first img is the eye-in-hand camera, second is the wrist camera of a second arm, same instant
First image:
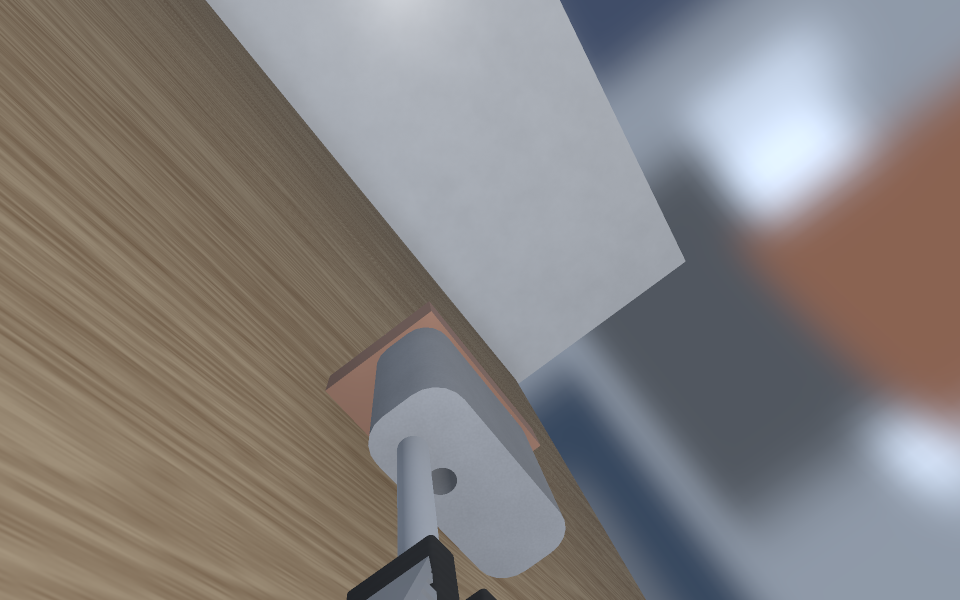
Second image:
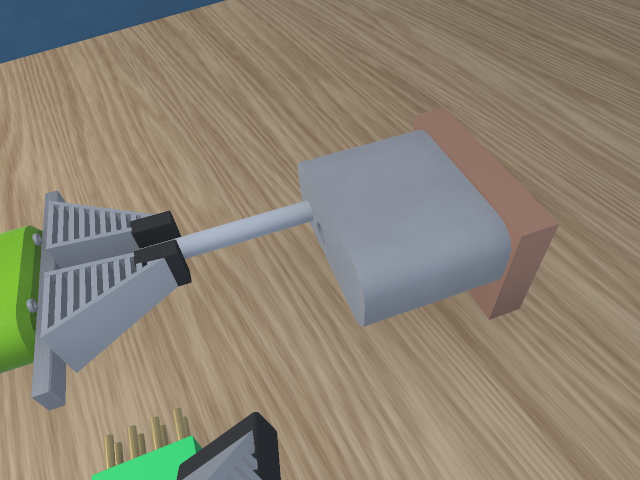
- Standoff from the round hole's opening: 0 mm
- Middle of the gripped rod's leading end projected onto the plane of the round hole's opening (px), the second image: (310, 210)
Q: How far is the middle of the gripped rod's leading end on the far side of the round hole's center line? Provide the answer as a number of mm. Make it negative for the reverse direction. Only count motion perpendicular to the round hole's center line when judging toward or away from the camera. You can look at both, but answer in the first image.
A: -12
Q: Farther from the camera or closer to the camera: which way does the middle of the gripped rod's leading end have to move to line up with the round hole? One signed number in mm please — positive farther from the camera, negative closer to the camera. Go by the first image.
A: 12
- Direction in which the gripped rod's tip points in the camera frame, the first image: [-0.15, -0.29, 0.95]
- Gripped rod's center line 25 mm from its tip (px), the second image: (255, 226)
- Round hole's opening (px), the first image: (441, 481)
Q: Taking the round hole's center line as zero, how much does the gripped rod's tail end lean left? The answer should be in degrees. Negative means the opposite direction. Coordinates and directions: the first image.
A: -0.3
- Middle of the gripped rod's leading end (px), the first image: (412, 449)
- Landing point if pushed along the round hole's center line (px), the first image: (412, 449)
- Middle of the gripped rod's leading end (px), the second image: (309, 210)
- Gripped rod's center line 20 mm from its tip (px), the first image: (415, 490)
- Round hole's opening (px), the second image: (321, 233)
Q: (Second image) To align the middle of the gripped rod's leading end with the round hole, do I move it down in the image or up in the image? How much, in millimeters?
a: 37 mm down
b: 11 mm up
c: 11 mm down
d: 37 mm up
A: c
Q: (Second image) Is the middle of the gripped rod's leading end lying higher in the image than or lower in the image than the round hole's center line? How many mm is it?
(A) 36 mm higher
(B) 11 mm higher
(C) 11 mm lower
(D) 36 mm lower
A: B
